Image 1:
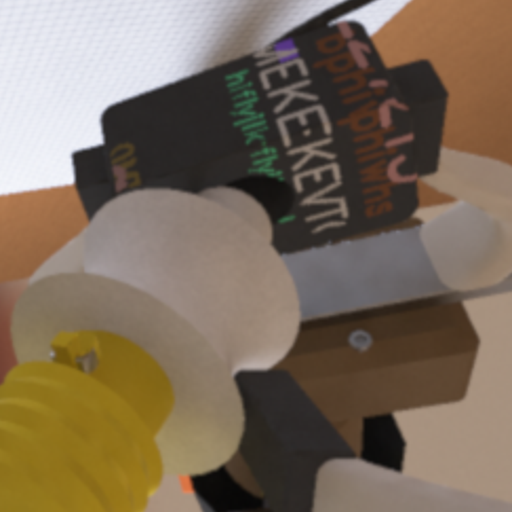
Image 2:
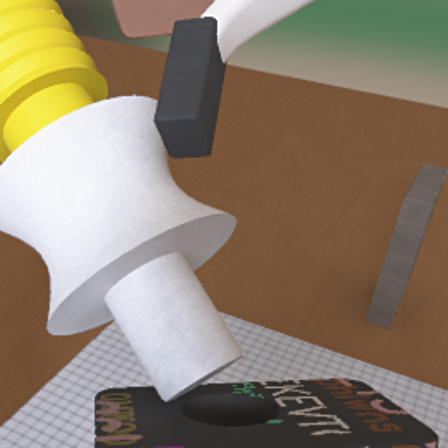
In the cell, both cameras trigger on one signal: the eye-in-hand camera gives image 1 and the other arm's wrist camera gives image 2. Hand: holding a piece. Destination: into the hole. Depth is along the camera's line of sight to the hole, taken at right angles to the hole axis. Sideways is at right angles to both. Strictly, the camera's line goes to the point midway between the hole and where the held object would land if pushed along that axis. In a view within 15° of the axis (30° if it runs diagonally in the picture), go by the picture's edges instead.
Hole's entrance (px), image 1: (248, 206)
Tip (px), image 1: (229, 223)
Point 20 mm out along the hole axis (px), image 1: (275, 296)
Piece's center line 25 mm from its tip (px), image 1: (169, 306)
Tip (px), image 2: (204, 379)
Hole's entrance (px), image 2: (230, 408)
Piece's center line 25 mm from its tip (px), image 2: (129, 254)
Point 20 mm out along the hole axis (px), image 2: (231, 288)
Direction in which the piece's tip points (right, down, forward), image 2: [0.51, 0.85, -0.15]
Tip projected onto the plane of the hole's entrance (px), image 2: (204, 405)
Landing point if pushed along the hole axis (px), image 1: (224, 204)
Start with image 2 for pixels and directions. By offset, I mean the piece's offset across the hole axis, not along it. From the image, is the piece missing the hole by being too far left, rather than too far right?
Yes
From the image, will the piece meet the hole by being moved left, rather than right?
No
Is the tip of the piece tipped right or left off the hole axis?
Right
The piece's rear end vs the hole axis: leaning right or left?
Left
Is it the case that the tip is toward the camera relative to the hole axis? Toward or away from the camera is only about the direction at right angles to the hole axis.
No
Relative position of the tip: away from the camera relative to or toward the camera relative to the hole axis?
Away
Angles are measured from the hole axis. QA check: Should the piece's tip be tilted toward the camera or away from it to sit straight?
The tip should be tilted 20° away from the camera.
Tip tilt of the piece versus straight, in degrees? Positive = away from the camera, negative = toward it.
-20°
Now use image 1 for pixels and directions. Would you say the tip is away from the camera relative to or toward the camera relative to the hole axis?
Toward
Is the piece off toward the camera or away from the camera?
toward the camera
